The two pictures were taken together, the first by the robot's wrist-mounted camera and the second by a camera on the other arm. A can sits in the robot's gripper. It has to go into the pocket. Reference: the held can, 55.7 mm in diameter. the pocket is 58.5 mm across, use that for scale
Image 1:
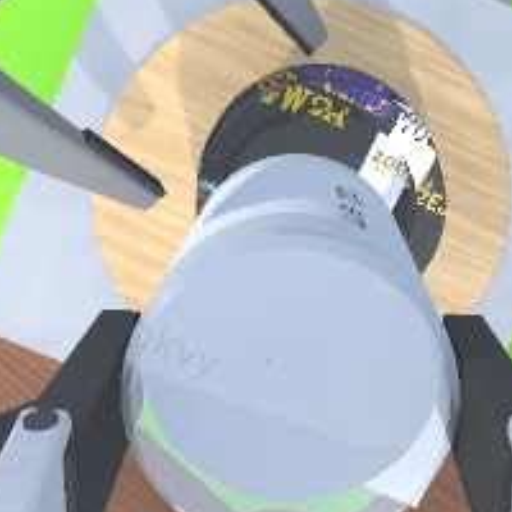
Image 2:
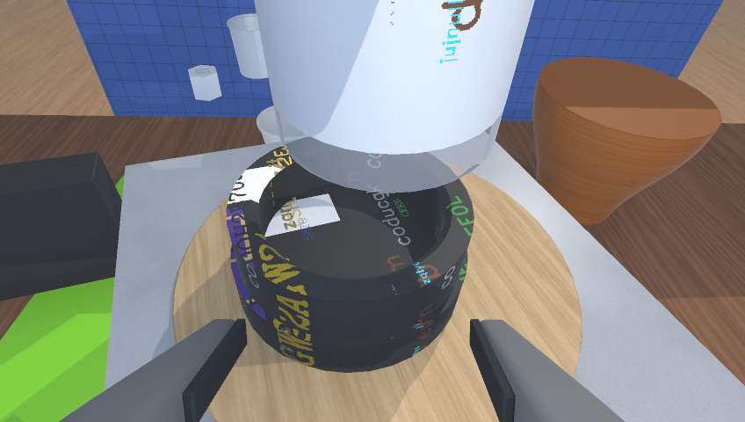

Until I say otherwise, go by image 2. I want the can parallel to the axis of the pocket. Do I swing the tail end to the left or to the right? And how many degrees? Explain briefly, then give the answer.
Leading end at (386, 124)
20 mm back along its center line: (389, 50)
If it were straight, that would be at (393, 48)
The difference has a component of 3.5 px to the left
At about 4.36 px/mm, that's 3.5 / 4.36 = 0.8 mm
Its tail end leans asin(0.8 / 20) = 2° that way, so its leading end points to the right
Answer: 2° right

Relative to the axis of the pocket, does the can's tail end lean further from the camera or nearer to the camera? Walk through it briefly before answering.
If it were straight, the can would be seen about 59° from end-on
It's seen about 55° from end-on
Its tail end leans 59 - 55 = 4° nearer to the camera, so its leading end points further from the camera
Answer: Nearer

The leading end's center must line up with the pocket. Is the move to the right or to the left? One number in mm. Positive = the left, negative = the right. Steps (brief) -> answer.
Leading end at (386, 124), pocket at (352, 198)
Gap along the axis ≈ 28.6 mm
Pushed straight in, it lands at (379, 204)
Its miss has a component of 26.9 px to the right
Scale that way ≈ 3.21 px/mm
Offset = 26.9 / 3.21 = 8.4 mm
Answer: +8.4
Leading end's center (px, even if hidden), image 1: (296, 255)
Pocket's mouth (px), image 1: (321, 208)
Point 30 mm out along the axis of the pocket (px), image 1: (324, 241)
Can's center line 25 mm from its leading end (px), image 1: (294, 286)
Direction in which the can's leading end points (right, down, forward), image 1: [0.00, -0.15, 0.99]
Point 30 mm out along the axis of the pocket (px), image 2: (355, 114)
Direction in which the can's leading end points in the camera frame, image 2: [-0.01, 0.69, 0.72]
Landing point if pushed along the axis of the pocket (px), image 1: (296, 221)

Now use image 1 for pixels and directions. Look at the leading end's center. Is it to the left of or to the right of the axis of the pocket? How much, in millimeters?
7.6 mm left

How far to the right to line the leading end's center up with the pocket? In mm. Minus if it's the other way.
+7.6
